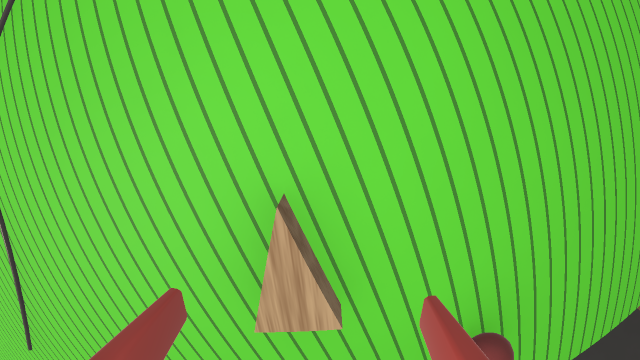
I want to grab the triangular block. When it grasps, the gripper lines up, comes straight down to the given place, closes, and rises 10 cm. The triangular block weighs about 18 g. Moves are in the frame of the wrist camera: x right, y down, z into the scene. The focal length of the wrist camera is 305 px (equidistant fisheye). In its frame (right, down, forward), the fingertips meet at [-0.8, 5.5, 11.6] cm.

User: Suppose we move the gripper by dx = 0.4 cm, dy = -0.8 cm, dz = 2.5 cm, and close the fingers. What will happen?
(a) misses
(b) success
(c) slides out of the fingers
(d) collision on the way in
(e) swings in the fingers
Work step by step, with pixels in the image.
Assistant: Open fingertips: [208, 270] and [414, 274]
Their height above the table: 1.0 cm
Way in: clear.
The fingers overlap it by 1.1 cm from their tips.
Width at the pads: 3.1 cm
Once gripped, the pads press on it about 20° from head-on.
Weight: about 18 g
Center of mass: [293, 284], 0.5 cm horizontally from the middle of where it's gripped
The pads can hold that.
Answer: b
